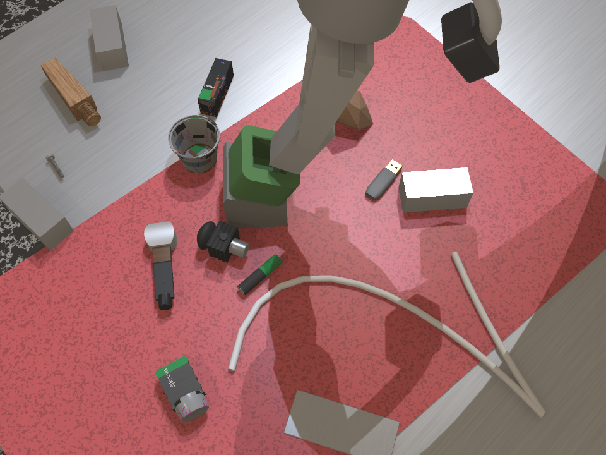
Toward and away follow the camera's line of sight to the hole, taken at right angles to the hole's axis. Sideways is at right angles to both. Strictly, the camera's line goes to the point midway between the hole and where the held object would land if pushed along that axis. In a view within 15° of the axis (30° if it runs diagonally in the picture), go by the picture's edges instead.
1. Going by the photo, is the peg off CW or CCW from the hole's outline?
It's off 5° CW.
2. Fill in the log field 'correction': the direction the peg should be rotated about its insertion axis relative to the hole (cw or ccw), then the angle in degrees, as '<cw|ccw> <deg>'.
ccw 5
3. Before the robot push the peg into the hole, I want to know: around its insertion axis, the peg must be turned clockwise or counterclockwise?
Counterclockwise
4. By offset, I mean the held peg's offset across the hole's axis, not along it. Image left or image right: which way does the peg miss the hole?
Image right
